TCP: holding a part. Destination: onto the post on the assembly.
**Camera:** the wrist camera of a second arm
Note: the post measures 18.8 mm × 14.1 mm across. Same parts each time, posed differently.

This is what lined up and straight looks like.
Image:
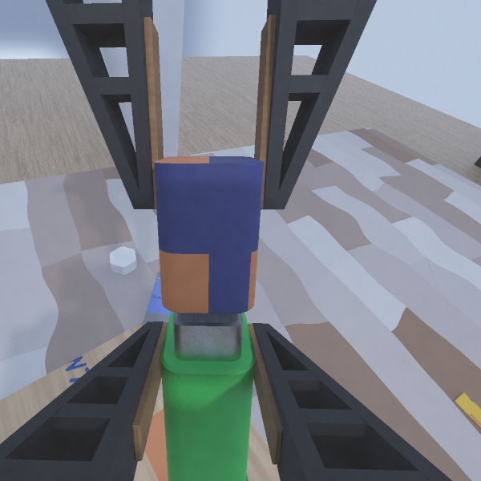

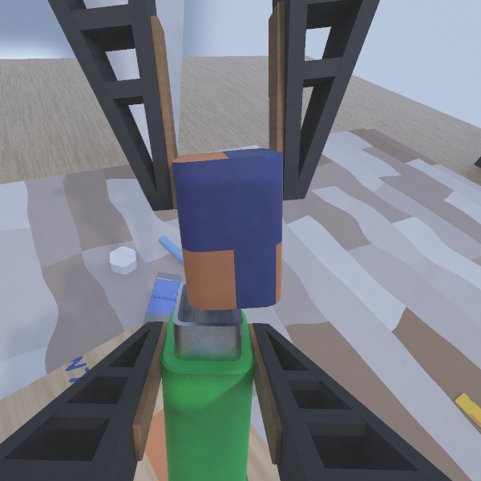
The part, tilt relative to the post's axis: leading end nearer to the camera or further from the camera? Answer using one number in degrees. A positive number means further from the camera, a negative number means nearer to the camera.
+1
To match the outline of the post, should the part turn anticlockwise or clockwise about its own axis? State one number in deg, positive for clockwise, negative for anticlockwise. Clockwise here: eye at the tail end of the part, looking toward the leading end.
0
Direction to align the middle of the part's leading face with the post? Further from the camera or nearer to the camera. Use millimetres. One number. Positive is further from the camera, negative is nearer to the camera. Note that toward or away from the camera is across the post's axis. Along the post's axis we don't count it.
-0.5
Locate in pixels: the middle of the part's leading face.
(231, 280)
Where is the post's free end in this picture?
(207, 300)
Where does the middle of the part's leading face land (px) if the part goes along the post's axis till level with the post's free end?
(230, 300)
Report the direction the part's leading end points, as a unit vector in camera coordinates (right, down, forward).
[0.09, 0.94, 0.34]
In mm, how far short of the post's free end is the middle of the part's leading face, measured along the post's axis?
4.9 mm

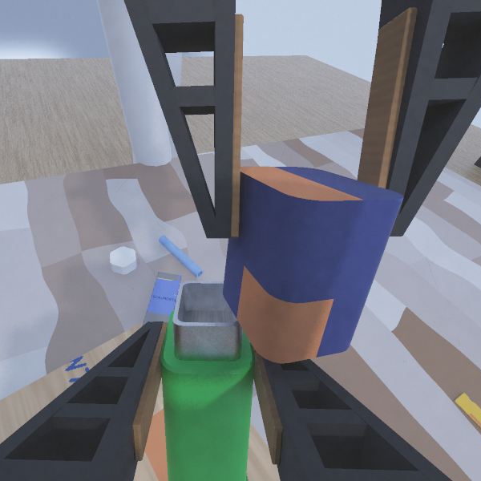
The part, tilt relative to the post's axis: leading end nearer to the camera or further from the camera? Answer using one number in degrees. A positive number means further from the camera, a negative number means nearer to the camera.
+4
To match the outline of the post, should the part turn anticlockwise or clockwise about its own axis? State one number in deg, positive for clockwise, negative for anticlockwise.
+17
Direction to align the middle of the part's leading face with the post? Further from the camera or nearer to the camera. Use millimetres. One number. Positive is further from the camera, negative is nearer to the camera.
+5.4
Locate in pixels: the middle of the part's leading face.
(279, 314)
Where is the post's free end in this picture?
(207, 300)
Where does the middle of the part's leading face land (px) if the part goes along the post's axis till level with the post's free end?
(278, 320)
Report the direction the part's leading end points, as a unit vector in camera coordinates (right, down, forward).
[-0.06, 0.91, 0.41]
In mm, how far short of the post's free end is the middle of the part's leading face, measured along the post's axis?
1.5 mm

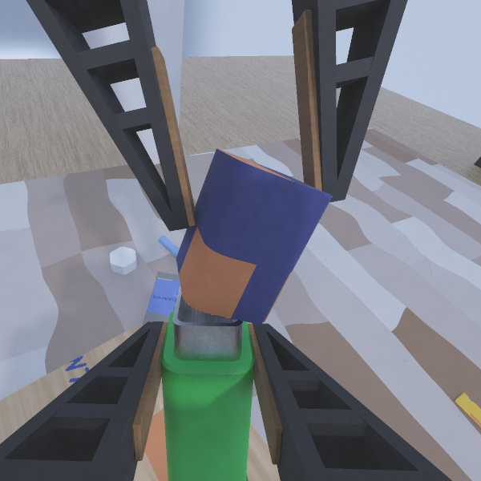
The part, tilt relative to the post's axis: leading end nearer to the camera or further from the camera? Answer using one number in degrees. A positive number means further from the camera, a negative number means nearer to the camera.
+1
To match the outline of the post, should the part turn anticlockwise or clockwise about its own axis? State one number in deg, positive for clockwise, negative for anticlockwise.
+11
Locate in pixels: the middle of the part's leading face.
(217, 285)
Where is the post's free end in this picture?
(207, 300)
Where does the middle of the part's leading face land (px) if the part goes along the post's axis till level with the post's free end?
(216, 300)
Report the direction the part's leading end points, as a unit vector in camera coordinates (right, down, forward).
[-0.34, 0.88, 0.34]
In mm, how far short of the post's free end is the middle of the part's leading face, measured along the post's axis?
3.8 mm

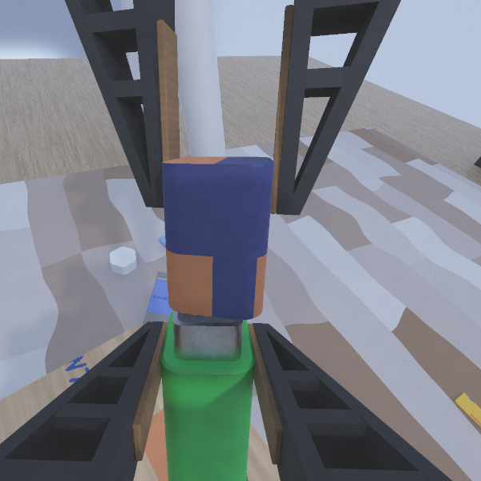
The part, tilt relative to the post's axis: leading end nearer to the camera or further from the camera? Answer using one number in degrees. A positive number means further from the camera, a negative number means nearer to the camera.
0
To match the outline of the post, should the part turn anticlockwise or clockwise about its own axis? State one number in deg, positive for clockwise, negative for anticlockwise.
-9
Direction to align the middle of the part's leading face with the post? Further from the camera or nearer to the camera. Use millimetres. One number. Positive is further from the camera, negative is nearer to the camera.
+1.1
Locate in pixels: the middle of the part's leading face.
(219, 287)
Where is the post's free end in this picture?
(207, 300)
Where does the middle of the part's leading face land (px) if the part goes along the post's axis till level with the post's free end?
(218, 303)
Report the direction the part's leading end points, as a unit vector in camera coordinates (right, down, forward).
[0.00, 0.94, 0.33]
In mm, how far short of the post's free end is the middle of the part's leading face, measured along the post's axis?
4.0 mm
